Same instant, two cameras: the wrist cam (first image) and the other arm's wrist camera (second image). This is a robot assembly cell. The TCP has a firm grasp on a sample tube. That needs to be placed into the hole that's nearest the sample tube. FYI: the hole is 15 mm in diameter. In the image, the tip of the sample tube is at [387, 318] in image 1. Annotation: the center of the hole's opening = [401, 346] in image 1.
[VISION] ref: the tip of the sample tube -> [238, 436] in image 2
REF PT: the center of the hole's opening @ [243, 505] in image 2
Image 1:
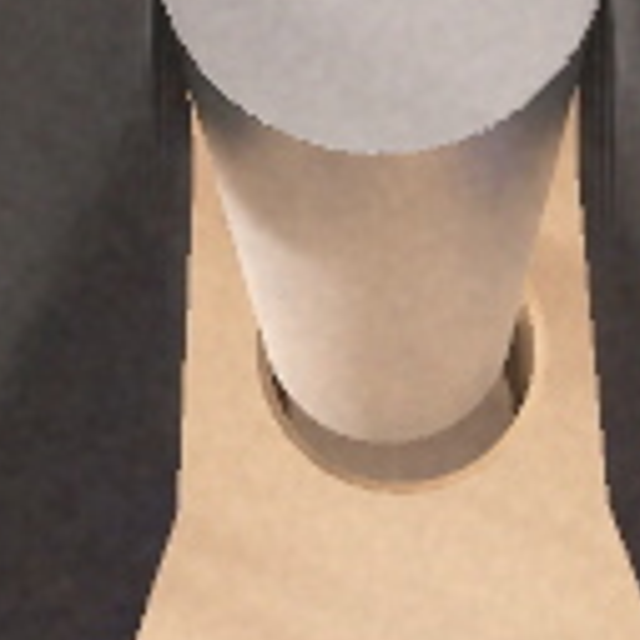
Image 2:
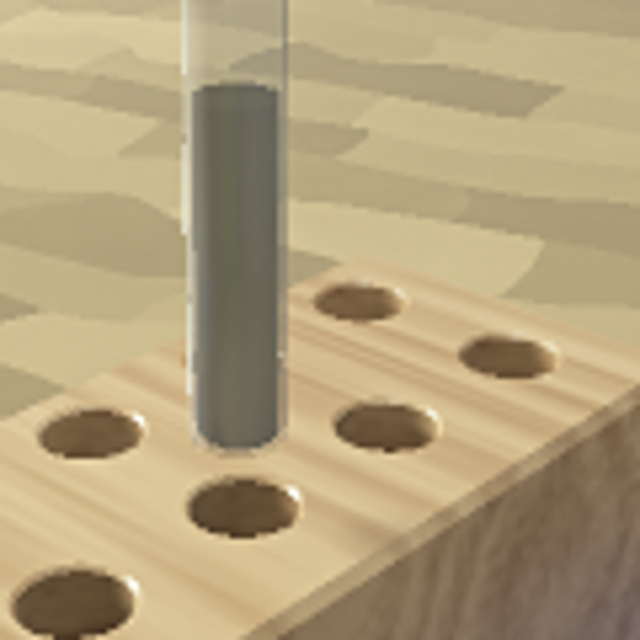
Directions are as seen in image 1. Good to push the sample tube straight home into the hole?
Not yet. Shift the sample tube 0.8 mm right. Then push it straight in.
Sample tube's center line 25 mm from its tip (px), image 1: [386, 245]
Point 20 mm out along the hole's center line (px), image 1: [401, 297]
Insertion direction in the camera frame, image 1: [0.02, 0.32, 0.95]
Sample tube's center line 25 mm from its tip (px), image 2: [237, 261]
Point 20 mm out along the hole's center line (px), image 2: [242, 368]
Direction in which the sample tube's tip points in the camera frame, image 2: [0.01, 0.97, 0.26]
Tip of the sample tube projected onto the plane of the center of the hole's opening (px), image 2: [239, 503]
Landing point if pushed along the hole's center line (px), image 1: [387, 341]
